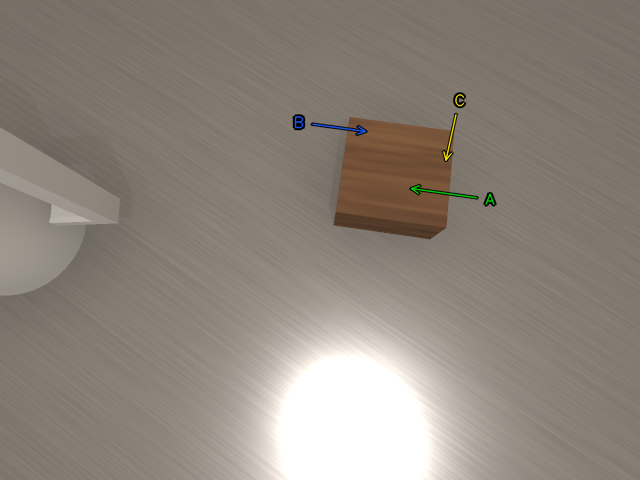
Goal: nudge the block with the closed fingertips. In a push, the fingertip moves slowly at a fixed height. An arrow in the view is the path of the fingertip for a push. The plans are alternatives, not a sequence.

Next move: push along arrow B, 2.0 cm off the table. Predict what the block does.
It slides, and turns clockwise by about 20° (seen from above).

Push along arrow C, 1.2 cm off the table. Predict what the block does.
It slides, and turns clockwise by about 25° (seen from above).
